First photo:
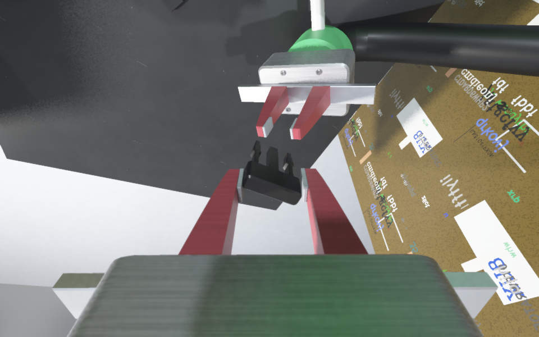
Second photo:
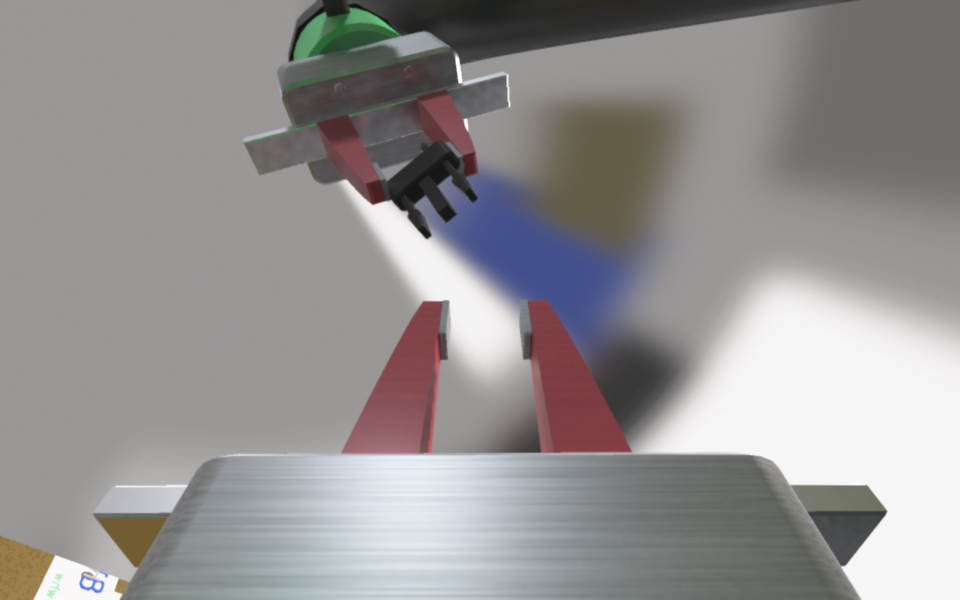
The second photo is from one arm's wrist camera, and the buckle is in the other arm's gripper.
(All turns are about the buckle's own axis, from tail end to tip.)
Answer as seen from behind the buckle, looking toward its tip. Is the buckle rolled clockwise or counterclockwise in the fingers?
clockwise

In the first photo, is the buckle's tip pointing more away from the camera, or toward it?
away

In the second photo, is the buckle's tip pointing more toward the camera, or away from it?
toward
